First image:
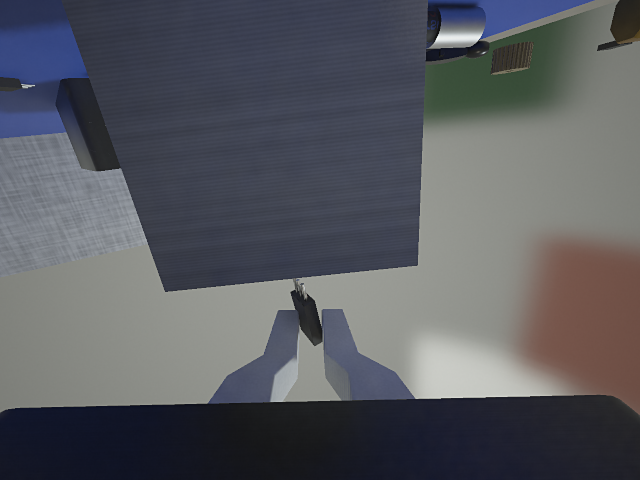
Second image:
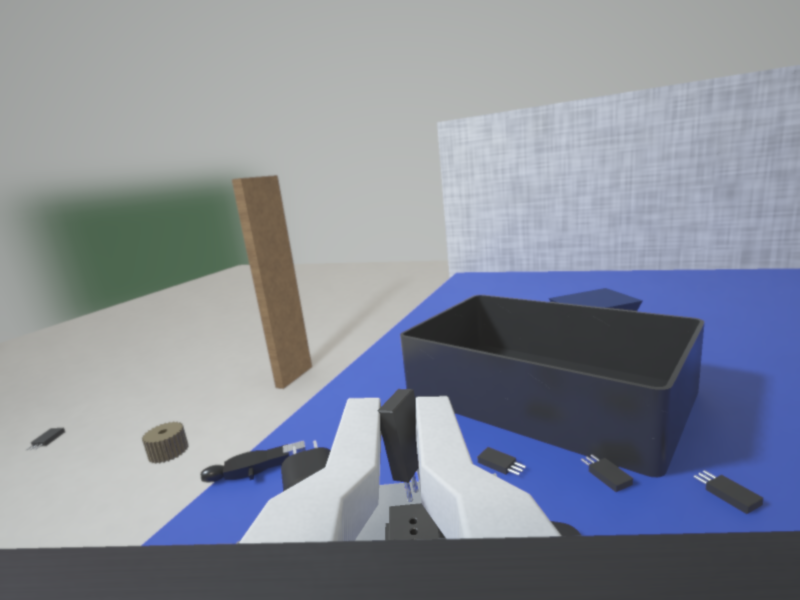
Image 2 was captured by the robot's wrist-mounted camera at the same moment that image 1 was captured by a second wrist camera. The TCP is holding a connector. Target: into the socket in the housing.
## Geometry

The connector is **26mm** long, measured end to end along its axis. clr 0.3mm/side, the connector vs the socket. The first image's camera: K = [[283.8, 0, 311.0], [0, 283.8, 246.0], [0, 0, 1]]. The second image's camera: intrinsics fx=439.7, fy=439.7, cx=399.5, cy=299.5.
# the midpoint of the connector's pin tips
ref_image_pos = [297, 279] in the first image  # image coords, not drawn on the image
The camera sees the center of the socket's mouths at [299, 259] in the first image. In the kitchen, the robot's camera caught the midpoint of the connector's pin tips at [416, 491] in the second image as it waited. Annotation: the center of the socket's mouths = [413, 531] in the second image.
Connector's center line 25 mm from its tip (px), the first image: [312, 333]
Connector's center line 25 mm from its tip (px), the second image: [396, 402]
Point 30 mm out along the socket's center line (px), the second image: [400, 428]
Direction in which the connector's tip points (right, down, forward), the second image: [0.21, 0.95, 0.22]
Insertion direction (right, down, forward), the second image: [0.11, 0.95, 0.28]
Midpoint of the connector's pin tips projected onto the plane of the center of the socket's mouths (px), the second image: [419, 520]
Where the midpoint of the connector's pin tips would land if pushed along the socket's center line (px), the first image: [294, 255]

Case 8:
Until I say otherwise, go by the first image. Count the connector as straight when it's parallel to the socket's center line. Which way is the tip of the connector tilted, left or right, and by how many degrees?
Left, 5.8 degrees

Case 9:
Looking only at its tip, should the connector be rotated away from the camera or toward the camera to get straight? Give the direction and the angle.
Away from the camera, 2.7°

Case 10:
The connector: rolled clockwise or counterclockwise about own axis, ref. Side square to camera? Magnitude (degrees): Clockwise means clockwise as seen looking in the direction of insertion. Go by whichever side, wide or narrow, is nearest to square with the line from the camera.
Clockwise, 17.8°

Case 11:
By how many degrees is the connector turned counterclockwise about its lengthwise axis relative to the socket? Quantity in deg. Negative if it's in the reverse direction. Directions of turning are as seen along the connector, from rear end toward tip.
-26.8

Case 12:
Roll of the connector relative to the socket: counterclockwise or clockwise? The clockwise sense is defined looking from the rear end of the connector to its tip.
Clockwise

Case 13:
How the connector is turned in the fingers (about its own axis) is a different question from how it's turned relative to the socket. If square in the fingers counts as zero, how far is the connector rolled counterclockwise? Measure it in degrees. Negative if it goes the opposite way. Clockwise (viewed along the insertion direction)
-27.4

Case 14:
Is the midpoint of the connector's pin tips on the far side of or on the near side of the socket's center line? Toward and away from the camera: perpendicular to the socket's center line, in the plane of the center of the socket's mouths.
Far side

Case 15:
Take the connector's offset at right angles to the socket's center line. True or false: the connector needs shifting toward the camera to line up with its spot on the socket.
True

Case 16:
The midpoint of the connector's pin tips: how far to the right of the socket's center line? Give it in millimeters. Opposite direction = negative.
-1

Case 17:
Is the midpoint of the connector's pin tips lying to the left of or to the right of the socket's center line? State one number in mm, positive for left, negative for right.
1

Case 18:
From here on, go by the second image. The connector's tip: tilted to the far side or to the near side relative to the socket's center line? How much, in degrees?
Near side, 3.4°

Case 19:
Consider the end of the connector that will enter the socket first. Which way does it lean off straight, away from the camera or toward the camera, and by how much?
Toward the camera, 3.4°
